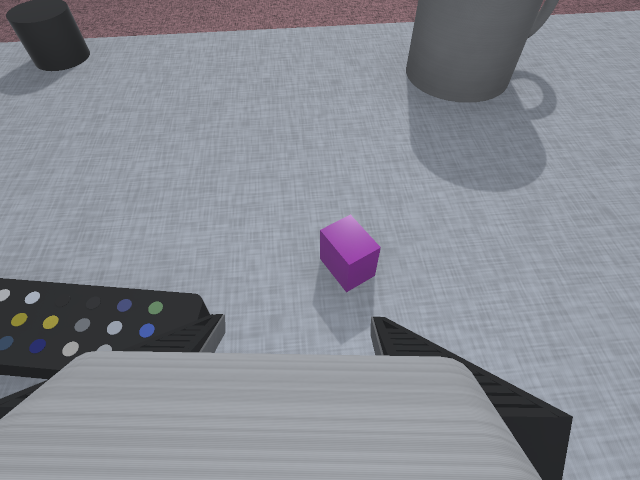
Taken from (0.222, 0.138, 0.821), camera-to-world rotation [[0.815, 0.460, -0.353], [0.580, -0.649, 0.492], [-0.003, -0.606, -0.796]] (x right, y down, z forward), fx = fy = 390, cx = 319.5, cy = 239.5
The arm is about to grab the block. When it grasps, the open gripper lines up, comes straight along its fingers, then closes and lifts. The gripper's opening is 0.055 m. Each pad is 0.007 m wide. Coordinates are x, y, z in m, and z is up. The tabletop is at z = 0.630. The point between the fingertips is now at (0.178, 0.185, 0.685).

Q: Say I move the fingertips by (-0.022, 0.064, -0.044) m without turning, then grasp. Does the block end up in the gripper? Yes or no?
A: Yes
